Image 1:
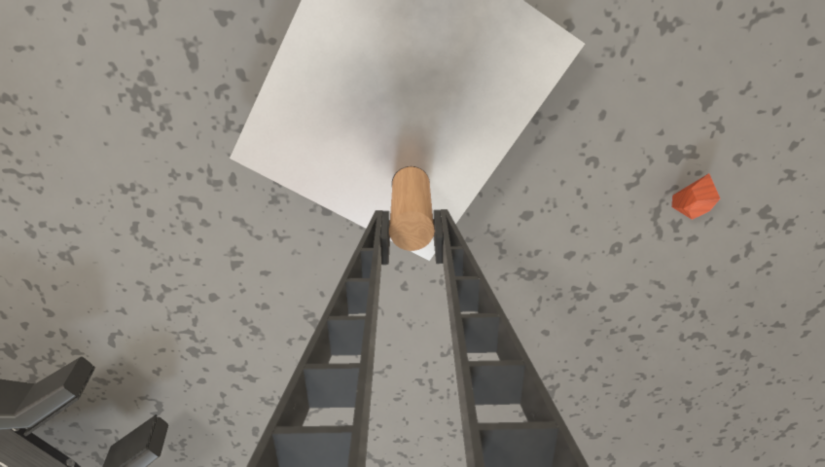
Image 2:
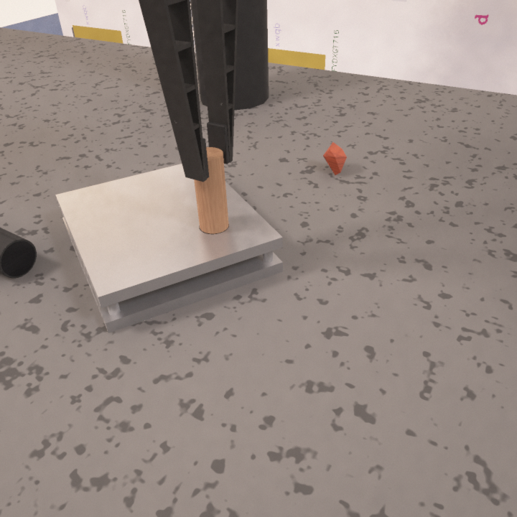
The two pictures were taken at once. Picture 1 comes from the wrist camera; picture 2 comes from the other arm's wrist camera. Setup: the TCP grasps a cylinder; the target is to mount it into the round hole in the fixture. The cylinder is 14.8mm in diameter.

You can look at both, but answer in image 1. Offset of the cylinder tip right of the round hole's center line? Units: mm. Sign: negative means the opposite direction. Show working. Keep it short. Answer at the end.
Tip at (411, 184), round hole at (410, 184)
Gap along the axis ≈ 0.2 mm
Pushed straight in, it lands at (411, 184)
Its miss has a component of 0.3 px right
Scale that way ≈ 2.53 px/mm
Offset = 0.3 / 2.53 = 0.1 mm
So: 0.1
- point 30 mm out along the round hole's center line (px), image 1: (411, 218)
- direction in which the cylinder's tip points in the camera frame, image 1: [-0.01, -0.47, 0.88]
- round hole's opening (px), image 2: (214, 225)
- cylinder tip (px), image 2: (214, 225)
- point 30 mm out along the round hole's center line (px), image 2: (208, 172)
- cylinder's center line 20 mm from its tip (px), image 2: (210, 190)
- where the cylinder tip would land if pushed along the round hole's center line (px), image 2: (214, 225)
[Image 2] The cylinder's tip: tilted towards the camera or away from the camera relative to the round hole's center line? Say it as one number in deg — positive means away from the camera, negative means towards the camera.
0
